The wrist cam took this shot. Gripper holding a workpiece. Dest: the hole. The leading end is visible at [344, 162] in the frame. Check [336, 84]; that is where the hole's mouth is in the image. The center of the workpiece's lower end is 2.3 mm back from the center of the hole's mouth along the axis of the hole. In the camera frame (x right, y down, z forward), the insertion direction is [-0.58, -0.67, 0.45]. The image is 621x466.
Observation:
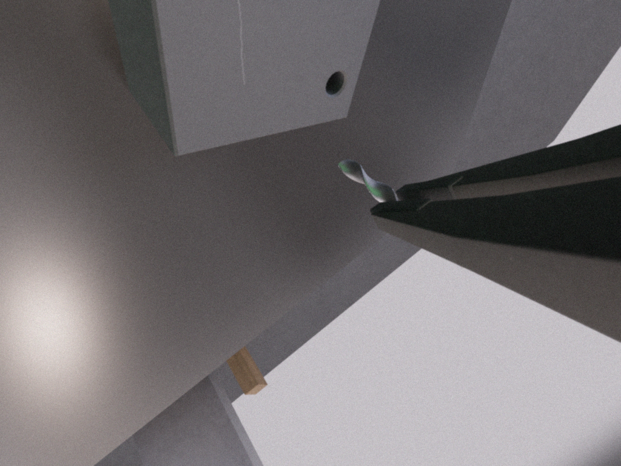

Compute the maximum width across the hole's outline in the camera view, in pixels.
26
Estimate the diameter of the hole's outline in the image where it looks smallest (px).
15
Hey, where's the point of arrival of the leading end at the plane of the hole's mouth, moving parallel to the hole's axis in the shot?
[341, 160]
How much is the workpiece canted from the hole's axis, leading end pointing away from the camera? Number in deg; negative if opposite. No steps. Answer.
3
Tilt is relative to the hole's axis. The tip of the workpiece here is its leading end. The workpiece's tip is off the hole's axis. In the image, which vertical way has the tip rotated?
Down
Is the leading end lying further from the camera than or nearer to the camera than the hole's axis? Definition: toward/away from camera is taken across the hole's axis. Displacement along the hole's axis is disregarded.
further
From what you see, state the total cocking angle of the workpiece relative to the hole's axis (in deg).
5
